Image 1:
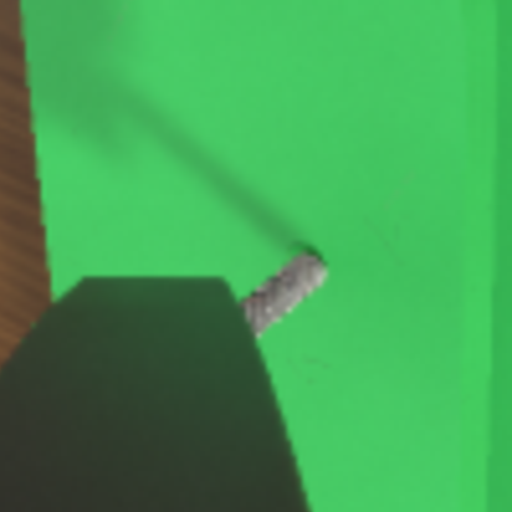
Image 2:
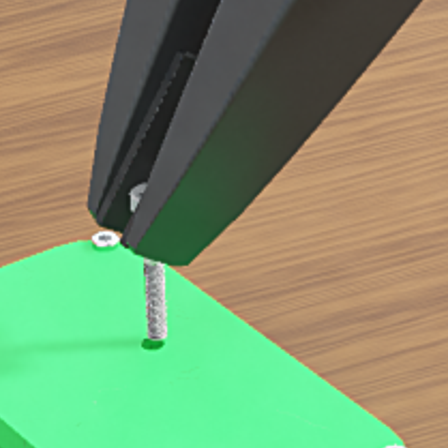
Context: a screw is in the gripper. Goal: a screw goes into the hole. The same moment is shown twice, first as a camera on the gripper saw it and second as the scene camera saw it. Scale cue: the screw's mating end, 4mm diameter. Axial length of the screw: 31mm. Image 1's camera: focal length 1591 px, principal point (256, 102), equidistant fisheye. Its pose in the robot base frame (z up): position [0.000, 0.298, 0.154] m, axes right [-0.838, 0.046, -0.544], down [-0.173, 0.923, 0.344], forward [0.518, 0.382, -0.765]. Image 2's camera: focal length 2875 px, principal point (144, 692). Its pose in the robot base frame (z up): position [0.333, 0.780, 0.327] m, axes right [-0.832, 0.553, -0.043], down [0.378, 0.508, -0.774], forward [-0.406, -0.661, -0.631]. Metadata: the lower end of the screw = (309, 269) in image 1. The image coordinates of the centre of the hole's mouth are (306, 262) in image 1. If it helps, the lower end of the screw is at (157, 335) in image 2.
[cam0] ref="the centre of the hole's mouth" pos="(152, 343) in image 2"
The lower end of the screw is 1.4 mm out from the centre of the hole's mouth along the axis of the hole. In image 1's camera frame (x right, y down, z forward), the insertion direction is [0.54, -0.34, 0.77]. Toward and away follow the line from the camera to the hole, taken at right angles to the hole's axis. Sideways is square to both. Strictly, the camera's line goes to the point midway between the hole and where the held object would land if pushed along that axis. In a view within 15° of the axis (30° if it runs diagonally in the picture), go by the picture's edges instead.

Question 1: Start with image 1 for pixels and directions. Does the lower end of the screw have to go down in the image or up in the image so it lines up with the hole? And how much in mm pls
up, 0.8 mm
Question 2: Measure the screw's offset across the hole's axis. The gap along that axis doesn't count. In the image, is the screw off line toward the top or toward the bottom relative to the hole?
Toward the bottom
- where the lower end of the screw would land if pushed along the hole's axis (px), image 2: (157, 341)
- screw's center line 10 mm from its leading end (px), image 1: (257, 311)
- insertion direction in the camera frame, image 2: [0.04, 0.77, 0.63]
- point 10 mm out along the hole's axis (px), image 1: (255, 304)
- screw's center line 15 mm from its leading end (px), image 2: (153, 267)
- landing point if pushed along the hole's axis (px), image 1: (316, 264)
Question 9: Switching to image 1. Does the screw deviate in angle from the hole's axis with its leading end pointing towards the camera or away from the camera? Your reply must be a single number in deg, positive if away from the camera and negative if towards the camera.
0
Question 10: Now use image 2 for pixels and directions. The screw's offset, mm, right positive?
1.0 mm
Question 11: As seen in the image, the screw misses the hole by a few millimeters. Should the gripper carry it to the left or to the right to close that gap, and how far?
To the left, 1.0 mm
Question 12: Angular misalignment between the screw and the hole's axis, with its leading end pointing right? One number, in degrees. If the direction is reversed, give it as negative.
0
